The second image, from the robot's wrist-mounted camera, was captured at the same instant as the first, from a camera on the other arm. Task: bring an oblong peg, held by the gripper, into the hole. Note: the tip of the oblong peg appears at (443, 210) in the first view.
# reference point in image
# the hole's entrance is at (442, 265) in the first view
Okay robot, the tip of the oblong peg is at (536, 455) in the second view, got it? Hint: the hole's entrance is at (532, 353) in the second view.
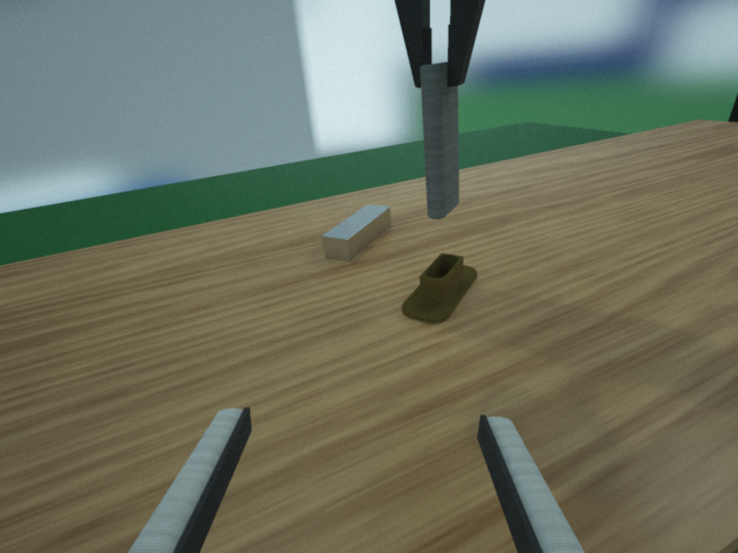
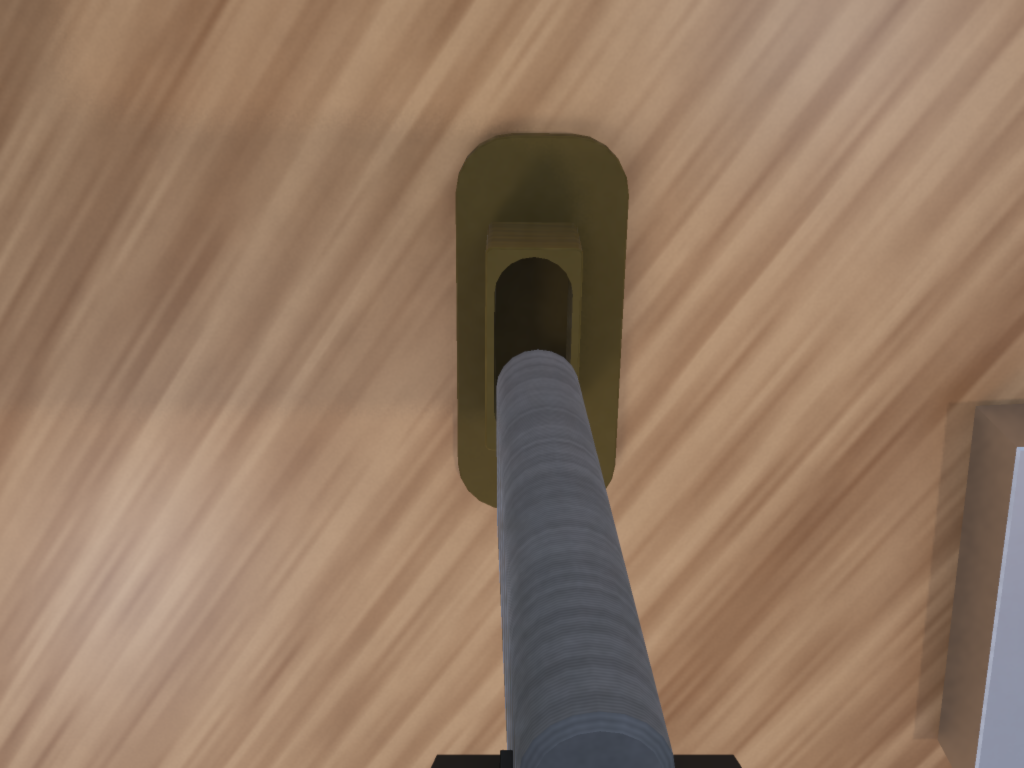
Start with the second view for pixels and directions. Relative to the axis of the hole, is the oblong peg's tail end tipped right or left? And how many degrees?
right, 2°
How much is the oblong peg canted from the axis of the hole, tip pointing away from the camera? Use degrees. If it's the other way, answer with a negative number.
+1
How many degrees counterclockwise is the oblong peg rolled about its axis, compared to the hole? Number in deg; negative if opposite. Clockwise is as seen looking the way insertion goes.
+1
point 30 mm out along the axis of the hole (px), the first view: (442, 229)
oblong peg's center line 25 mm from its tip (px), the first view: (442, 175)
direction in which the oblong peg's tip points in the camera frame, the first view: [0.12, 0.87, 0.47]
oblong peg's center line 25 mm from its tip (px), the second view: (546, 526)
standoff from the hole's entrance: 44 mm
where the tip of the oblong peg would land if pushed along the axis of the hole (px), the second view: (532, 362)
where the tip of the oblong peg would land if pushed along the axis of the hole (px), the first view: (443, 264)
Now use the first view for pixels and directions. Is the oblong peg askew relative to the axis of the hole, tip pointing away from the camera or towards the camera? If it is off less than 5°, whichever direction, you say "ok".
ok
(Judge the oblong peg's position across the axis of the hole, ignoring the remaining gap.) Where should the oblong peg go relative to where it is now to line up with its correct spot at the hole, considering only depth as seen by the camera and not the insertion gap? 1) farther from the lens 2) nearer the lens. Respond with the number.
2
